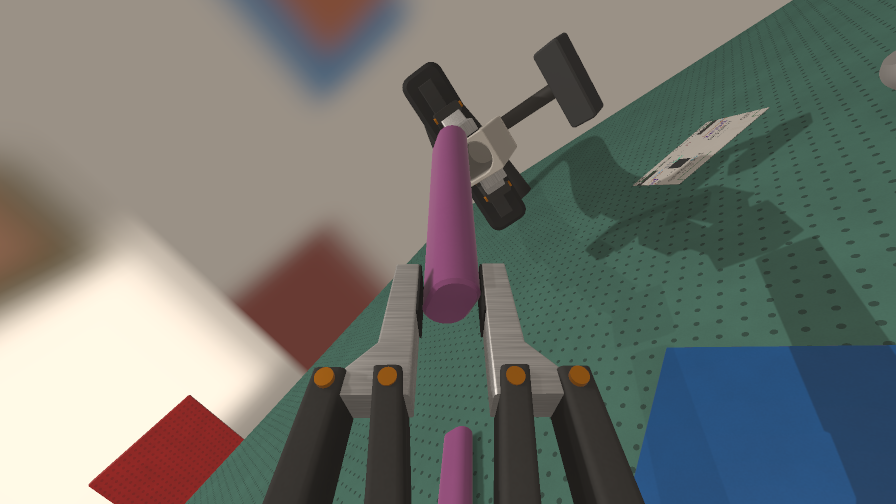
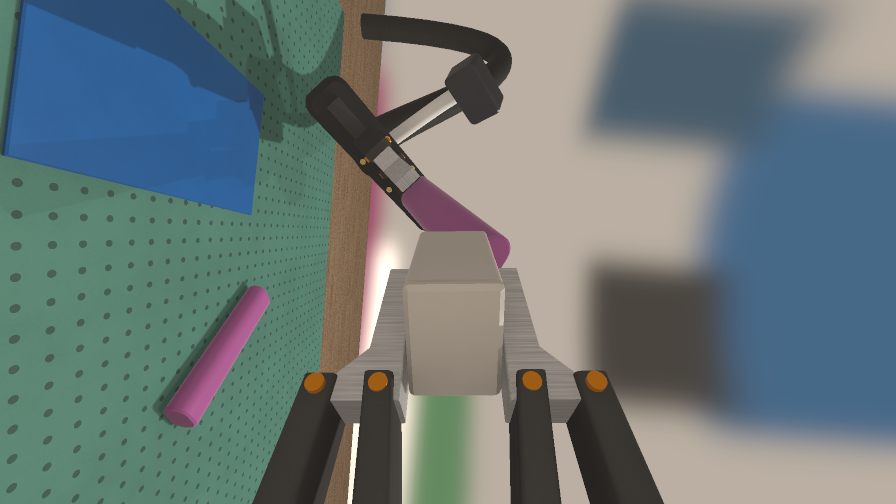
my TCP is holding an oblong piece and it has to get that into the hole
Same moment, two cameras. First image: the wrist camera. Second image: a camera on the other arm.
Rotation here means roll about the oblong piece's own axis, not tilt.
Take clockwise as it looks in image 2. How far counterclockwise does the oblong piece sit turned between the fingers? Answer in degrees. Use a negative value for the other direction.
+20

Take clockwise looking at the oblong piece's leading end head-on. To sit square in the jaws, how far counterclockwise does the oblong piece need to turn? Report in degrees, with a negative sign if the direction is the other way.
-20

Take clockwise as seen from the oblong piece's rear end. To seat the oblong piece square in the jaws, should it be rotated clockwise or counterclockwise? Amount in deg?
20° counterclockwise

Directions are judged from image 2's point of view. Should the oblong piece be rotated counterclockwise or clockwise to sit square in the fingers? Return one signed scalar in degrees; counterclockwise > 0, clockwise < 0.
-20
